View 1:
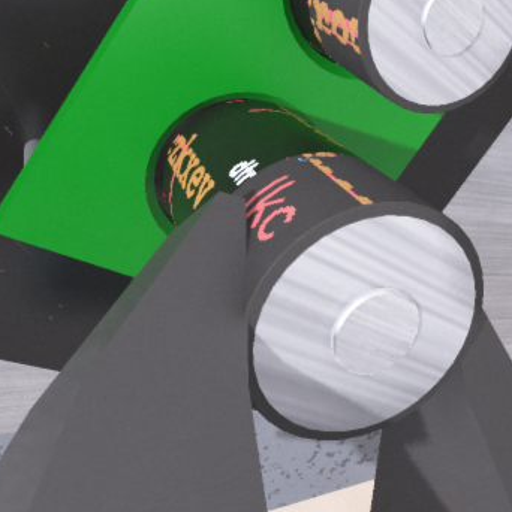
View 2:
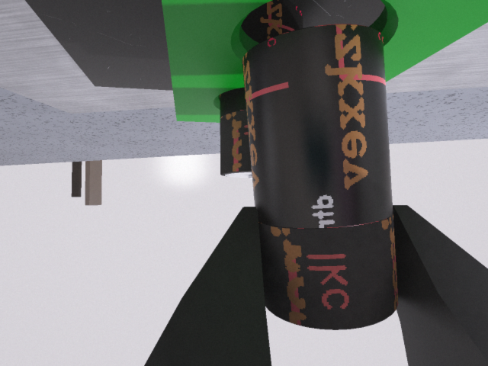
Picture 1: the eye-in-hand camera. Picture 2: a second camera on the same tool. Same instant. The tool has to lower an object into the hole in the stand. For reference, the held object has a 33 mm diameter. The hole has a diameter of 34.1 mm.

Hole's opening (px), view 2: (309, 42)
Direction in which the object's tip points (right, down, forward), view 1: [-0.45, -0.34, 0.82]
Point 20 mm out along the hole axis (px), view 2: (311, 124)

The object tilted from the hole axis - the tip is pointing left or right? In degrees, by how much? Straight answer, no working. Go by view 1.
0.5° right

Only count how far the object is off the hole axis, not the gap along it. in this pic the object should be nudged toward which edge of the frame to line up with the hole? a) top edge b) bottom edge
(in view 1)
b
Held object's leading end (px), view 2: (309, 53)
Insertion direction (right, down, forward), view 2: [-0.01, -1.00, 0.05]
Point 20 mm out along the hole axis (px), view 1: (272, 225)
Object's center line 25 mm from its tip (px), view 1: (284, 222)
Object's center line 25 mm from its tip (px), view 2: (316, 156)
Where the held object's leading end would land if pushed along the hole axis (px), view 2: (308, 45)
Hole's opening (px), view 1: (242, 179)
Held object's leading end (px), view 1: (247, 178)
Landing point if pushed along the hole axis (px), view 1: (244, 174)
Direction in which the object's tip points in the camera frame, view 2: [-0.09, -0.99, -0.06]

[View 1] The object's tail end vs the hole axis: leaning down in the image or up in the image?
Up

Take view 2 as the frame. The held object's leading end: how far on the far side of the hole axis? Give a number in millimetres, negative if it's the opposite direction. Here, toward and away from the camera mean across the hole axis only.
1.3

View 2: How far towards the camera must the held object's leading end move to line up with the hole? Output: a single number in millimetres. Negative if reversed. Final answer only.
1.3
